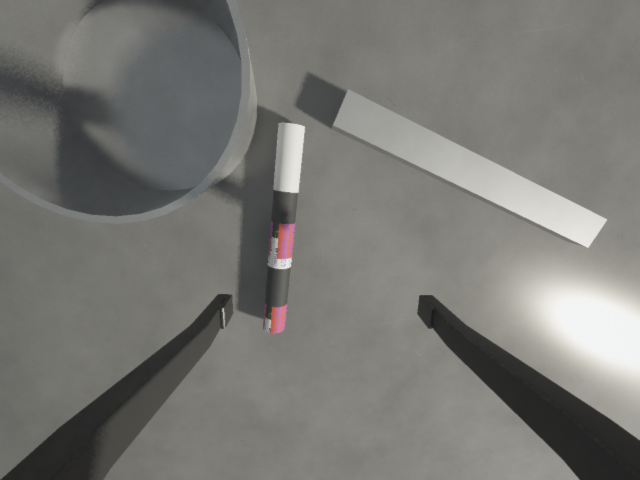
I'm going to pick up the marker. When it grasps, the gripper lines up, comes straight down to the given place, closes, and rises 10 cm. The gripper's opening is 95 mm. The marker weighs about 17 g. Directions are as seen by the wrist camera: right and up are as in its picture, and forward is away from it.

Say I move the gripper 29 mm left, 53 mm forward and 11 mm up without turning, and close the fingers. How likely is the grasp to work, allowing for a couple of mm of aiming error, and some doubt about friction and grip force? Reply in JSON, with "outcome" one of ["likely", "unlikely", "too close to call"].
{"outcome": "likely"}
